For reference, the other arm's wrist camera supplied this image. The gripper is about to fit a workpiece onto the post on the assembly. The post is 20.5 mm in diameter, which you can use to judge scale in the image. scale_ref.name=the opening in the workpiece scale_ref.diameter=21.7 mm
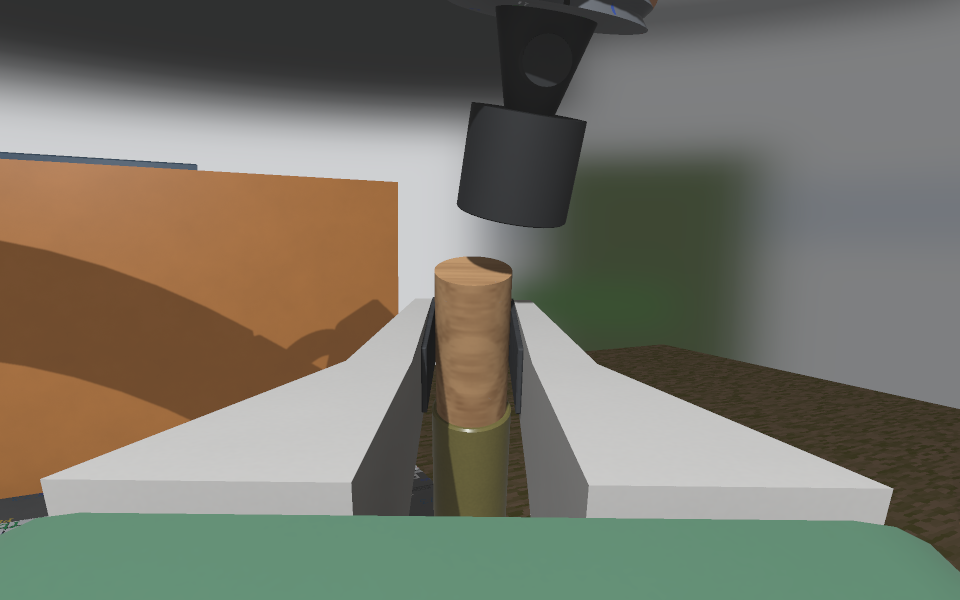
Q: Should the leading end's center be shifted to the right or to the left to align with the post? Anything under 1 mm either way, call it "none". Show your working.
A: Leading end at (511, 213), post at (473, 270)
Gap along the axis ≈ 15.4 mm
Pushed straight on, it lands at (508, 269)
Its miss has a component of 35.3 px to the right
Scale that way ≈ 3.81 px/mm
Offset = 35.3 / 3.81 = 9.3 mm
Final answer: Left
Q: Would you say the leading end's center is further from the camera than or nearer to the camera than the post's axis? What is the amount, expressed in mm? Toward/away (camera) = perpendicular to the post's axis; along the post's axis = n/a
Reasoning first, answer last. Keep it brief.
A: Leading end at (511, 213), post at (473, 270)
Gap along the axis ≈ 15.4 mm
Pushed straight on, it lands at (508, 269)
Its miss has a component of 1.3 px further from the camera
Scale that way ≈ 1.42 px/mm
Offset = 1.3 / 1.42 = 0.9 mm
Final answer: 0.9 mm further
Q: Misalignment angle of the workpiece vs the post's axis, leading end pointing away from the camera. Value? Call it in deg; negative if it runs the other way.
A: -5
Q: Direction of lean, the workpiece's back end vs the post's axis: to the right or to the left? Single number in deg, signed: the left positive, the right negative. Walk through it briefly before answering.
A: Leading end at (511, 213)
30 mm back along its center line: (533, 88)
If it were straight, that would be at (516, 87)
The difference has a component of 17.6 px to the right
At about 4.29 px/mm, that's 17.6 / 4.29 = 4.1 mm
Its back end leans asin(4.1 / 30) = 8° that way, so its leading end points to the left
Final answer: -8
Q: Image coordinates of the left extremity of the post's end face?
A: (434, 269)
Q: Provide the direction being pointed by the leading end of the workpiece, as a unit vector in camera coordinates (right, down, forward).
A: [-0.16, 0.93, 0.34]
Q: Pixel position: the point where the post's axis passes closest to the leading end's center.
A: (474, 213)
